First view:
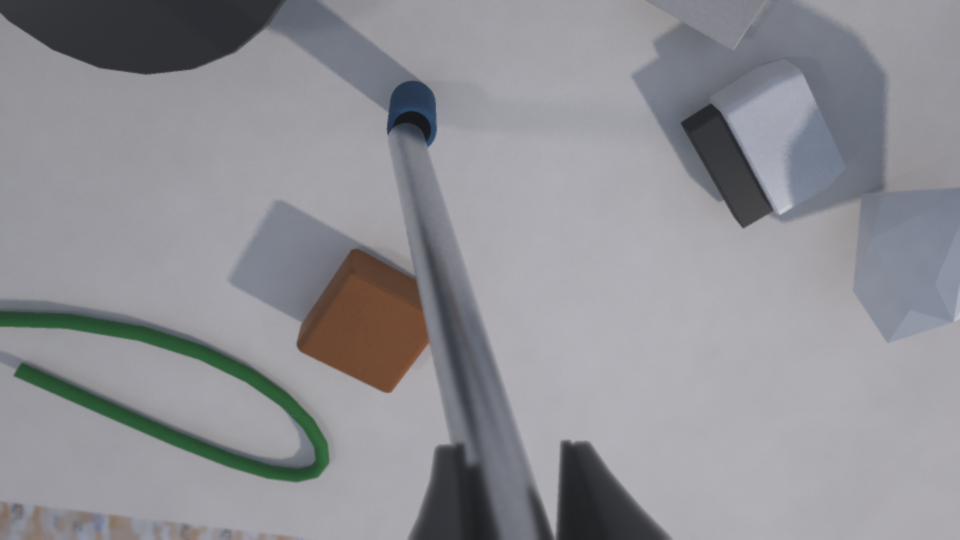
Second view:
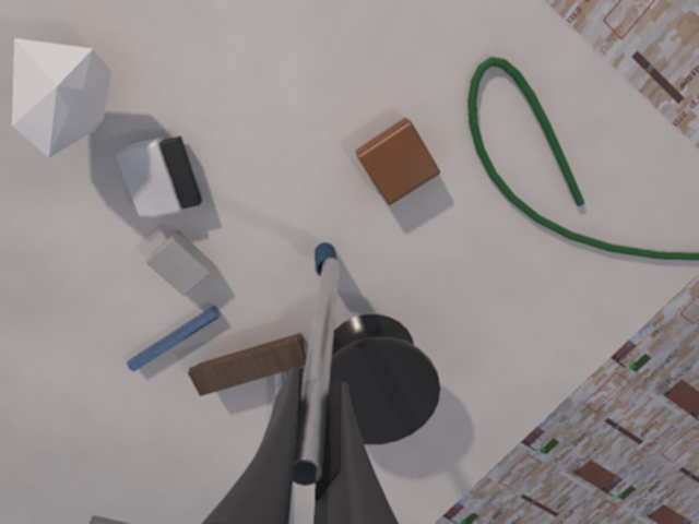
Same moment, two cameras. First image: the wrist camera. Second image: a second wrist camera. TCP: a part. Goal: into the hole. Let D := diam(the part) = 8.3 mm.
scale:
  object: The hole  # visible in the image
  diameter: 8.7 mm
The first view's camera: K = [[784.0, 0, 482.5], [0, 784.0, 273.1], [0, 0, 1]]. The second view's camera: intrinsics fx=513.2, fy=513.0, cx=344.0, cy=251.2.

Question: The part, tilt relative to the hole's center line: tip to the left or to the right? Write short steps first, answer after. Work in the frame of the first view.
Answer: Tip at (406, 140)
50 mm back along its center line: (433, 245)
If it were straight, that would be at (400, 240)
The difference has a component of 34.2 px to the right
At about 5.85 px/mm, that's 34.2 / 5.85 = 5.8 mm
Its rear end leans asin(5.8 / 50) = 7° that way, so its tip points to the left
Answer: Left

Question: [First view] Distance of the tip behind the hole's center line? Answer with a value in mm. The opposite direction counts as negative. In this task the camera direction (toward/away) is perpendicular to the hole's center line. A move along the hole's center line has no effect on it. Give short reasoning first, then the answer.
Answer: The first view: tip at (406, 140), hole at (411, 129)
The second view: tip at (331, 265), hole at (326, 268)
Let g be the gap along the axis, d the offset away from the first view's camera, and s the offset to the right in the first view
s ≈ -1.2 mm
In the first view it looks 2.5 mm out along the axis: 0.32 g + 0.95 d + 0.01 s = 2.5
In the second view it looks -1.0 mm out along the axis: 0.43 g - 0.76 d - 0.49 s = -1.0
Solving: g = 0.6 mm, d = 2.4 mm
Answer: 2.4

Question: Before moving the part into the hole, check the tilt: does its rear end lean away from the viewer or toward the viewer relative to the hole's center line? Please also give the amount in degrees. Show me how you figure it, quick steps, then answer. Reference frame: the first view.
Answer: If it were straight, the part would be seen about 20° from end-on
It's seen about 21° from end-on
Its rear end leans 21 - 20 = 1° away from the viewer, so its tip points toward the viewer
Answer: Away, 1°

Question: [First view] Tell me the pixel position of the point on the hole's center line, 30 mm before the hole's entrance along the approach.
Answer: (409, 180)

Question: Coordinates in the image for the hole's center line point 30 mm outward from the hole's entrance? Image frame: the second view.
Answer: (329, 297)

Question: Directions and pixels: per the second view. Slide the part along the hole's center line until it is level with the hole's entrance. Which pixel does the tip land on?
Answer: (330, 265)

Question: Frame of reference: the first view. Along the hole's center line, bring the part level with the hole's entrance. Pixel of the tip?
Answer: (406, 139)

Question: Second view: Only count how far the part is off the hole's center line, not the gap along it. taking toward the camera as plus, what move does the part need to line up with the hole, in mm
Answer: -1.4 mm
